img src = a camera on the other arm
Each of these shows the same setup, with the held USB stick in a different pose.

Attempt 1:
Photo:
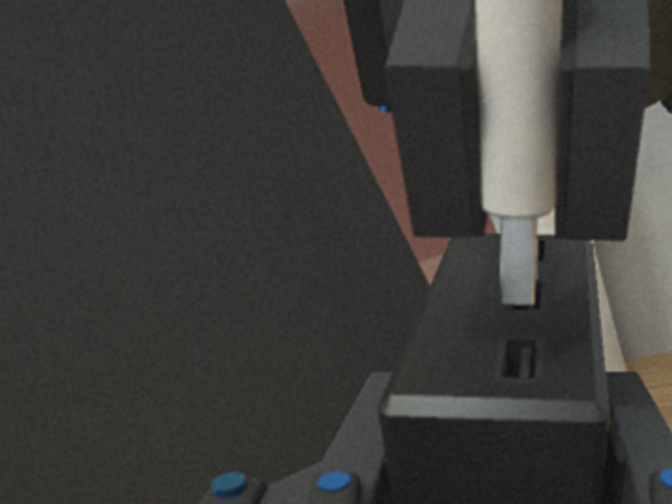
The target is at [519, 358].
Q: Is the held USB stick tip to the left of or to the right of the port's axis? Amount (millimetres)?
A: 0.0 mm
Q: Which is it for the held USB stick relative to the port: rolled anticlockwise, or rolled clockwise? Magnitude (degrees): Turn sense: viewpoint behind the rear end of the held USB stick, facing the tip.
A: 0 degrees
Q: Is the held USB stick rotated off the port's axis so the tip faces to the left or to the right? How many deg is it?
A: 0 degrees
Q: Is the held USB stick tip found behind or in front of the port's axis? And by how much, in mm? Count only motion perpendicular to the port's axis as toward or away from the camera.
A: 0.0 mm
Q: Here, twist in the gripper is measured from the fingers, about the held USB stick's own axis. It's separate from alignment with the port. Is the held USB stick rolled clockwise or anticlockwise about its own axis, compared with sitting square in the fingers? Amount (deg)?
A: 0 degrees
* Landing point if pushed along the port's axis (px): [519, 358]

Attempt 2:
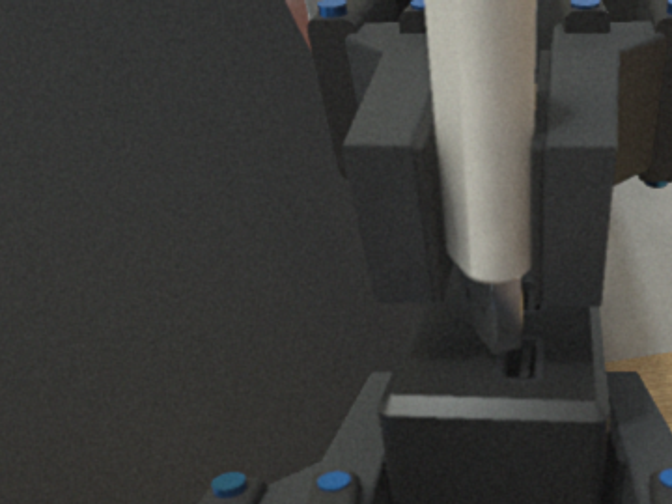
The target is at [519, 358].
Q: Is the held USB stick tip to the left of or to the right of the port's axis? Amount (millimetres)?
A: Left, 4.5 mm
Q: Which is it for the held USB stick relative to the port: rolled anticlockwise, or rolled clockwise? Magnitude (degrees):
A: Anticlockwise, 31 degrees
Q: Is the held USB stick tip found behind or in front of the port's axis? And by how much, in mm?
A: Behind, 0.3 mm
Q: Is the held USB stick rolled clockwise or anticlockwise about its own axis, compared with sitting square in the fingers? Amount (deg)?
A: Anticlockwise, 31 degrees
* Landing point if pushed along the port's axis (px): [491, 357]

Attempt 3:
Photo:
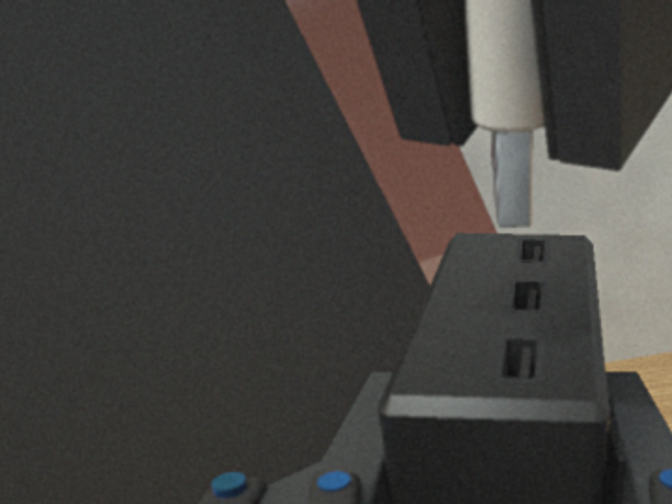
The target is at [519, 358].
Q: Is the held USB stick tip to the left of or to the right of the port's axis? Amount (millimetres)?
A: Left, 1.2 mm
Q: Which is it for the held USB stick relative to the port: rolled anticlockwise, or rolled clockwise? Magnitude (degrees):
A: Anticlockwise, 9 degrees
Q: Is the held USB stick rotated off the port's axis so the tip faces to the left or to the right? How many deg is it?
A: 0 degrees
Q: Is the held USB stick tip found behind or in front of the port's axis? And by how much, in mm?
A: Behind, 2.2 mm
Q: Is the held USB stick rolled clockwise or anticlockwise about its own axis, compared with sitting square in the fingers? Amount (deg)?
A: Anticlockwise, 32 degrees
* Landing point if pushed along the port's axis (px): [512, 351]

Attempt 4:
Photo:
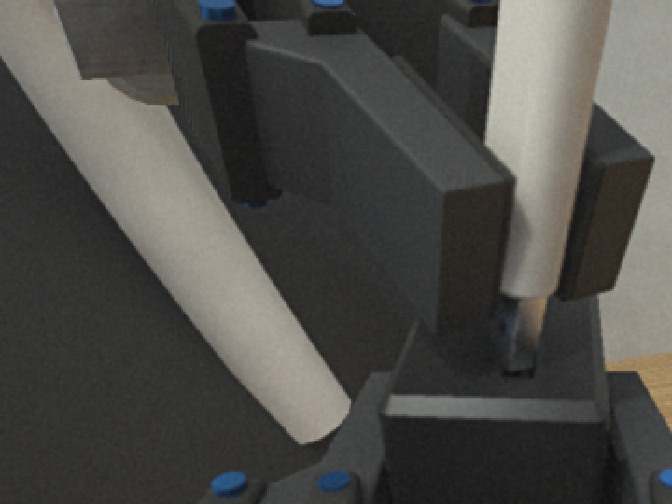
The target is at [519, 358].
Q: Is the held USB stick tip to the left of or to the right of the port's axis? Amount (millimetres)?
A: Left, 2.8 mm
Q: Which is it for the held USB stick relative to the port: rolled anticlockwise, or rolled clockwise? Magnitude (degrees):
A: Anticlockwise, 34 degrees
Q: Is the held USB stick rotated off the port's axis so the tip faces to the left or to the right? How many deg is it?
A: Left, 9 degrees
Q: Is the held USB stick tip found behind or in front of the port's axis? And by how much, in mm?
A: Behind, 0.2 mm
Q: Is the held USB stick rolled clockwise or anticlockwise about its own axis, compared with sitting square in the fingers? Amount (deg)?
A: 0 degrees
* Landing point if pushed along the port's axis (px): [502, 357]

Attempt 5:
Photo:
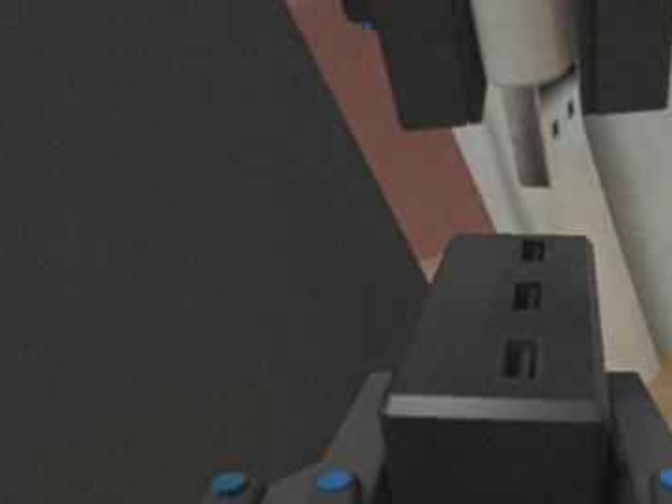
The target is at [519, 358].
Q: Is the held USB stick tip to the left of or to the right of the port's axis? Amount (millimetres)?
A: Right, 4.3 mm
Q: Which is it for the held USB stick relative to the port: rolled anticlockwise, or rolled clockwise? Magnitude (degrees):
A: Clockwise, 21 degrees
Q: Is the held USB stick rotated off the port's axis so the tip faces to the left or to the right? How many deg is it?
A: Right, 11 degrees
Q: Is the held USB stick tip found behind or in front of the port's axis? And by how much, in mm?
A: 0.0 mm
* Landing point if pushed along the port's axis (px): [547, 358]

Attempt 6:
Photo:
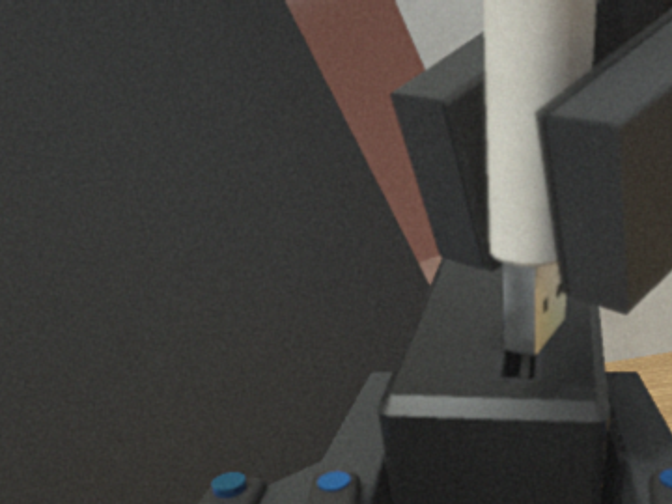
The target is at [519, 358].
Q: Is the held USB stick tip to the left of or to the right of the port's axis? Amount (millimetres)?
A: Right, 2.3 mm
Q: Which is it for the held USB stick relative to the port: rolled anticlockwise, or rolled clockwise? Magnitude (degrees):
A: Clockwise, 19 degrees
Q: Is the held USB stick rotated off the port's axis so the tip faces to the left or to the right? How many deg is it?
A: 0 degrees
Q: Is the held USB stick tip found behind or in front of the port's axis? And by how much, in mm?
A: In front, 9.1 mm
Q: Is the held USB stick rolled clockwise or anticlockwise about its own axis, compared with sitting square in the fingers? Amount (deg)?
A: Anticlockwise, 17 degrees
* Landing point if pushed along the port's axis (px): [534, 388]

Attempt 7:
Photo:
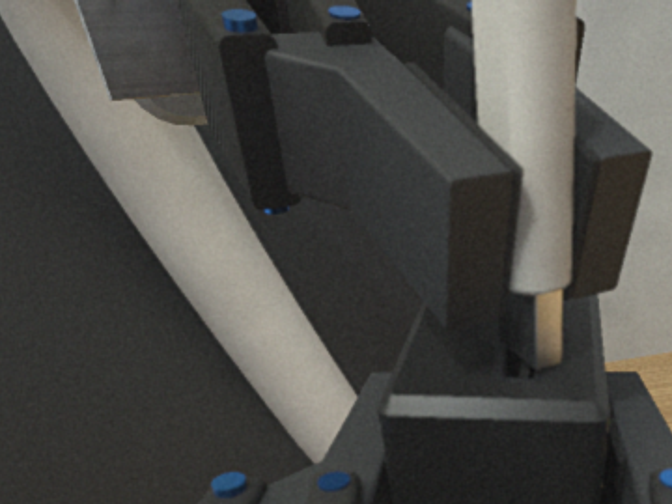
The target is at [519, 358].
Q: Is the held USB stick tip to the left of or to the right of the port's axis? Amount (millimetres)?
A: Right, 1.4 mm
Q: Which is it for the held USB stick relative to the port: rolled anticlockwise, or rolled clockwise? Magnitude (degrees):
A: Anticlockwise, 33 degrees
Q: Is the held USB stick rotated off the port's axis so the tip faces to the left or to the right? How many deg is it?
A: Right, 2 degrees
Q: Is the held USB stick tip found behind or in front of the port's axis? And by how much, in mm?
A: Behind, 0.6 mm
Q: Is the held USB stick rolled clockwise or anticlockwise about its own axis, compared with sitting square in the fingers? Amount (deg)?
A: 0 degrees
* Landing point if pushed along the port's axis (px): [529, 356]

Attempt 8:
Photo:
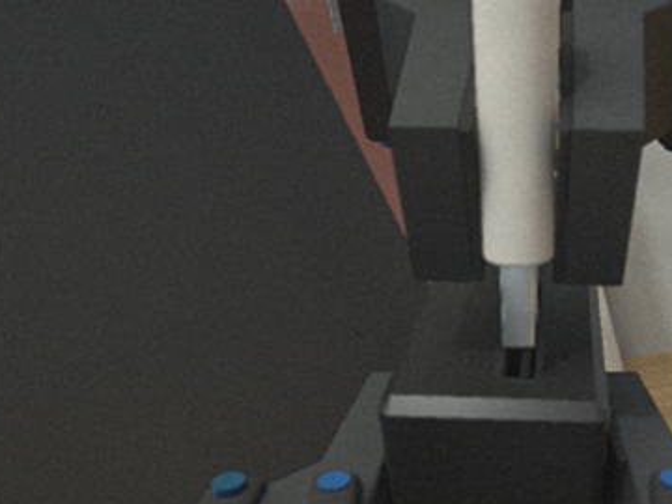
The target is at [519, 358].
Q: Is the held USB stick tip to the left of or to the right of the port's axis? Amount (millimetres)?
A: Right, 0.1 mm
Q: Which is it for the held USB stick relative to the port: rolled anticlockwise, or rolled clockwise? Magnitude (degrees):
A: 0 degrees
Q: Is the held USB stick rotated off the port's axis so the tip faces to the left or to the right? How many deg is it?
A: Right, 1 degree
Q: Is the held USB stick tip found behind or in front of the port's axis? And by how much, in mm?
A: In front, 1.5 mm
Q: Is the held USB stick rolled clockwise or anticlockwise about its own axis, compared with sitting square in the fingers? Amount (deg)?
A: 0 degrees
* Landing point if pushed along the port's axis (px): [520, 362]
